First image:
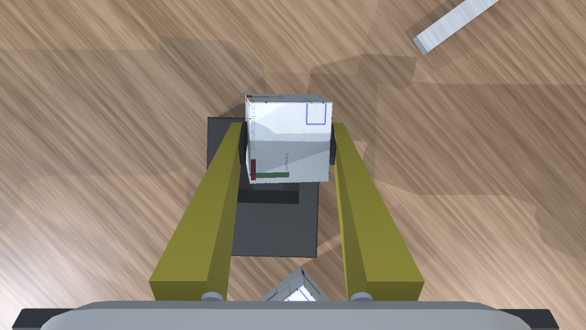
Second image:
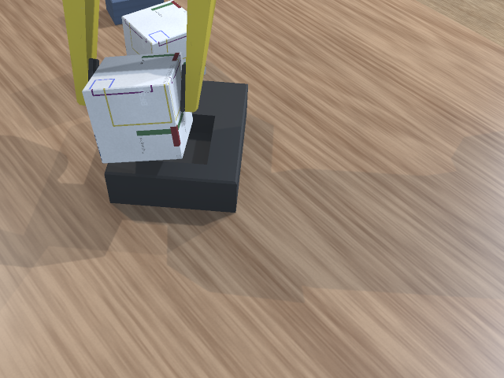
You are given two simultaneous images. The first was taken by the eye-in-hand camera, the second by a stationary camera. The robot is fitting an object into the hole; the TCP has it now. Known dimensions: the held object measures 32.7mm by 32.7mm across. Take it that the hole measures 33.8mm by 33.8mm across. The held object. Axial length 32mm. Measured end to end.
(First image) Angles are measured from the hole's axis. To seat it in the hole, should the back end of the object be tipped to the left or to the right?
left

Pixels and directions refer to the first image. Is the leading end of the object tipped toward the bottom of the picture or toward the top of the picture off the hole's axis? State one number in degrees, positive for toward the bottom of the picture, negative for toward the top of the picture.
-13

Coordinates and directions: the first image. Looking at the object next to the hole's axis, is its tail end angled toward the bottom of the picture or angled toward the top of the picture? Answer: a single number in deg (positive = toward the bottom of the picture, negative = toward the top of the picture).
+13

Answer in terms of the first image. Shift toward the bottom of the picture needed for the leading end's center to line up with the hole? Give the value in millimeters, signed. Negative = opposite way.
+20.7

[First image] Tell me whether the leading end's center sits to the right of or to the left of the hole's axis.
Right
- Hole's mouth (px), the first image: (266, 170)
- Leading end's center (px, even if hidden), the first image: (280, 129)
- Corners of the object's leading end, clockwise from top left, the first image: (246, 94), (314, 95), (312, 160), (246, 162)
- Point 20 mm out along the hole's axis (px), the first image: (264, 173)
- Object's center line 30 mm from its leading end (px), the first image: (290, 142)
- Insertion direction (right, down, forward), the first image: [-0.01, -0.05, 1.00]
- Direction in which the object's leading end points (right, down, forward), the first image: [-0.15, -0.26, 0.95]
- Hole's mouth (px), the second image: (175, 136)
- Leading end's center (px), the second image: (150, 141)
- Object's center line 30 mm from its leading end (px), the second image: (135, 75)
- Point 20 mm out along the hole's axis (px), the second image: (172, 102)
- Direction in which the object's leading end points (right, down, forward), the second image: [0.10, 0.82, 0.56]
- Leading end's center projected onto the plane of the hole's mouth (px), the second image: (152, 166)
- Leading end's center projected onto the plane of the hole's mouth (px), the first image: (280, 130)
